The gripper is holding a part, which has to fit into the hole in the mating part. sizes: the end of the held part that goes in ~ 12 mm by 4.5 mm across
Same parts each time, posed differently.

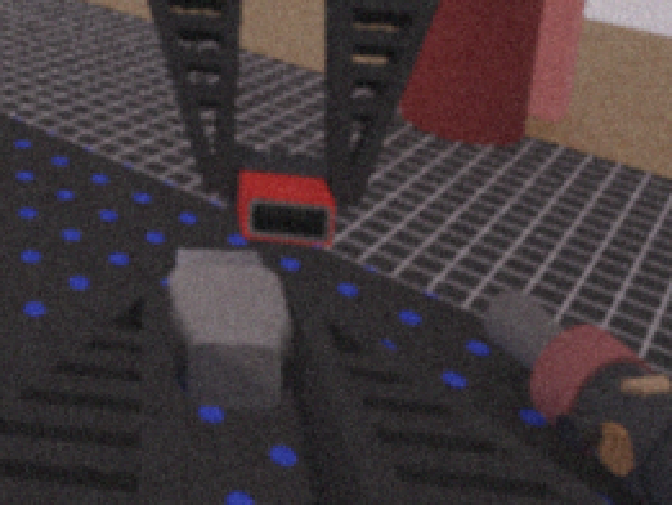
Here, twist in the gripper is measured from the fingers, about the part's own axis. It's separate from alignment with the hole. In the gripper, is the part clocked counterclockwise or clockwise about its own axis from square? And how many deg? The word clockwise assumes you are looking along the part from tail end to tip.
4° counterclockwise
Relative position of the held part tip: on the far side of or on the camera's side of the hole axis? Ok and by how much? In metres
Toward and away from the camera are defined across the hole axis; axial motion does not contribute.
0.0049 m to the camera's side
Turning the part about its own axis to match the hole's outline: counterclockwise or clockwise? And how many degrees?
4° clockwise

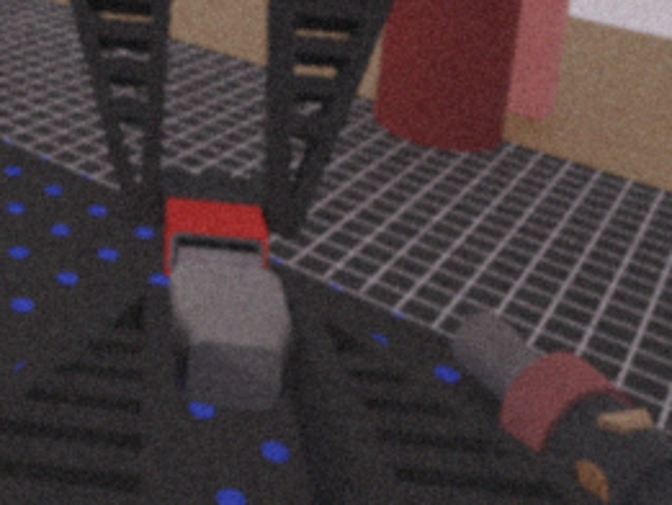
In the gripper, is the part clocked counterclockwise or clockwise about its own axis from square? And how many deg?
0°
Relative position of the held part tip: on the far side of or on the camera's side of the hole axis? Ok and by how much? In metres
0.0000 m
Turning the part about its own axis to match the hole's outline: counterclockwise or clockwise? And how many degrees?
0°

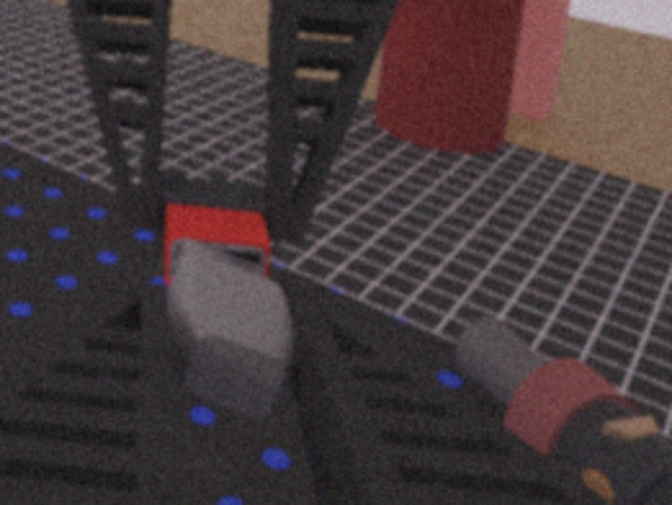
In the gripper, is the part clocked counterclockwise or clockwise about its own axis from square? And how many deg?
15° clockwise
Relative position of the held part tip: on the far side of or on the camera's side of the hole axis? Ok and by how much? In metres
0.0000 m
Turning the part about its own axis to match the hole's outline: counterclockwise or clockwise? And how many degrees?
15° counterclockwise

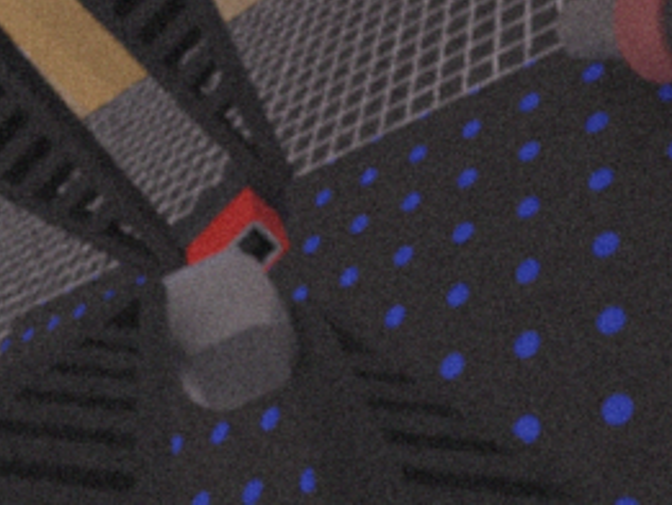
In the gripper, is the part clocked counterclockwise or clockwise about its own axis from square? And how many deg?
29° counterclockwise
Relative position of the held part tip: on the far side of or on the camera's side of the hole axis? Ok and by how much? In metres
0.0034 m to the camera's side
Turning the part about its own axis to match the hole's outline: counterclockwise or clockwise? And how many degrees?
23° counterclockwise
